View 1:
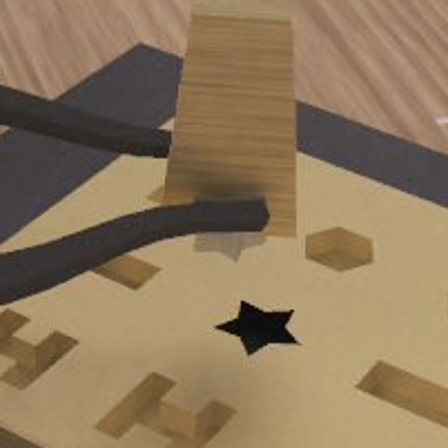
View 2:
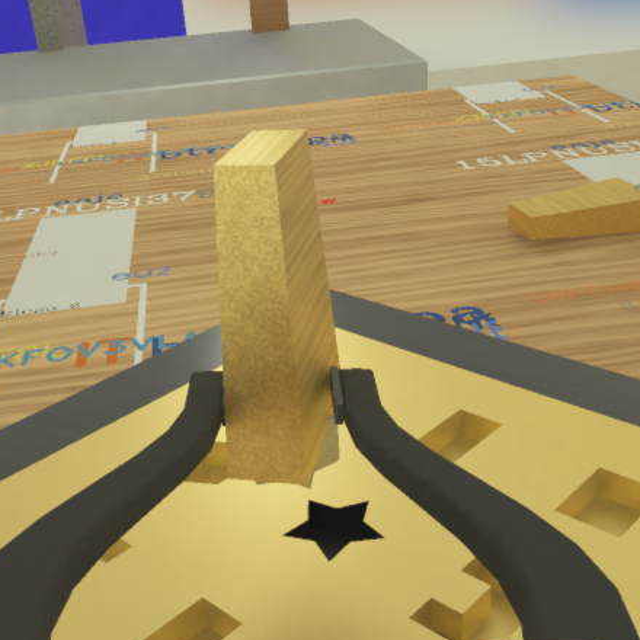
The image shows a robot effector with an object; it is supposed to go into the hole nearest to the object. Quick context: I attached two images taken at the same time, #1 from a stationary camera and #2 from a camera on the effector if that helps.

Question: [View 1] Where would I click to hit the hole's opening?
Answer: (259, 327)
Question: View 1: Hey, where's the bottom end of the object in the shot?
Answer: (226, 241)
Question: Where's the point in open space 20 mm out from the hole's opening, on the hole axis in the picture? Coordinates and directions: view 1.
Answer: (264, 267)
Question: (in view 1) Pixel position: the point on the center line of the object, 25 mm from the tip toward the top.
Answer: (232, 161)
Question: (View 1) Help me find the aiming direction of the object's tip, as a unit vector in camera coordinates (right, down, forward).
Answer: [-0.09, 0.82, 0.56]
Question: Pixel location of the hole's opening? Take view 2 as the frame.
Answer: (334, 526)
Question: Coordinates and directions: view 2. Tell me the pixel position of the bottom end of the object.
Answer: (292, 466)
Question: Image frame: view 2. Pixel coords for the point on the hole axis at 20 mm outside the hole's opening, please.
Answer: (329, 455)
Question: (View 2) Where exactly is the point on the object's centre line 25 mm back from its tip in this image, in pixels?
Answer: (283, 363)
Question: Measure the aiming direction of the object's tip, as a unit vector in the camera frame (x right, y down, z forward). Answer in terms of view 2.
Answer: [0.08, 0.88, 0.46]
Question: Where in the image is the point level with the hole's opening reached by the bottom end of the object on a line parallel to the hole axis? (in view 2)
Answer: (301, 552)
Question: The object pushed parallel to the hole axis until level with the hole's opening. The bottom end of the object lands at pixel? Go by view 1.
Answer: (221, 311)
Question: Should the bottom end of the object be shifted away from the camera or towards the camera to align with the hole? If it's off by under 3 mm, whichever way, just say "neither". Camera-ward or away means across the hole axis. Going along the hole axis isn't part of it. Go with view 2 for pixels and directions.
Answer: Away
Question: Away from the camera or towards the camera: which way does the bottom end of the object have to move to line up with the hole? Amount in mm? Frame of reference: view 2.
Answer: 8.5 mm away
